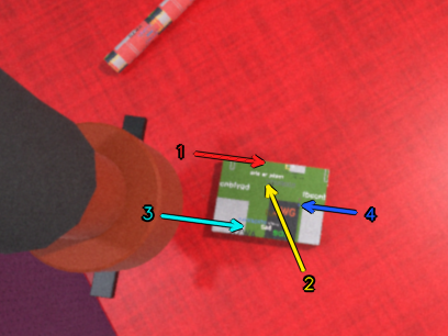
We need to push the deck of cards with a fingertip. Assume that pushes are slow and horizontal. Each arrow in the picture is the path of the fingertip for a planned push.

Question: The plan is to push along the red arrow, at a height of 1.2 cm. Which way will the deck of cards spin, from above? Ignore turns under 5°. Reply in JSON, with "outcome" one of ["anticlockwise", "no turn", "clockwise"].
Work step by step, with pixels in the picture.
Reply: The push goes from (195, 153) to (262, 162).
In the picture, it goes mostly right.
The center of mass is at (272, 201).
The push's line passes above the center of mass.
Pushing right, above the center of mass, turns it clockwise.
Answer: {"outcome": "clockwise"}
